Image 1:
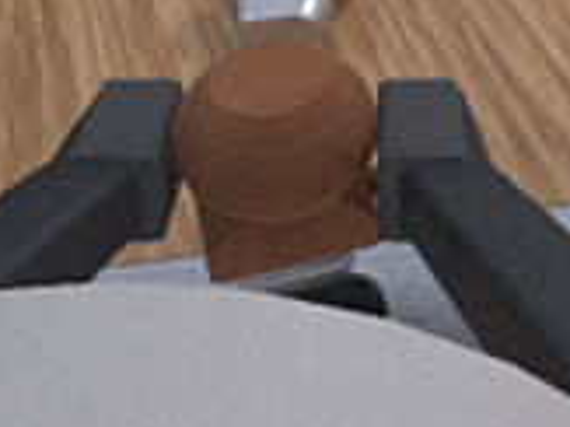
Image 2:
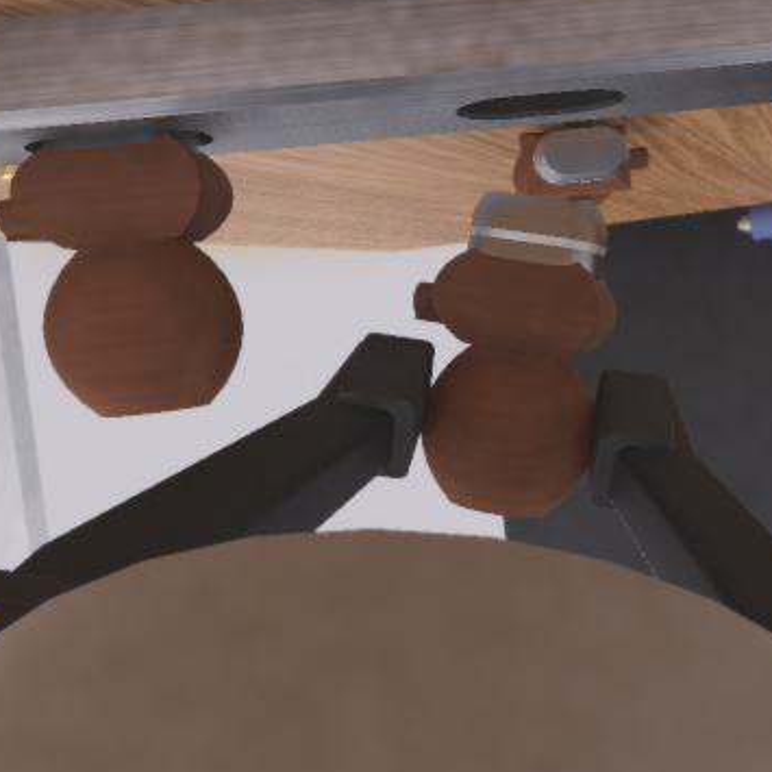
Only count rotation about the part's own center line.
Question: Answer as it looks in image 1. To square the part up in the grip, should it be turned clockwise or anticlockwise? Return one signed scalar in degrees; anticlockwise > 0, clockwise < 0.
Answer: -15
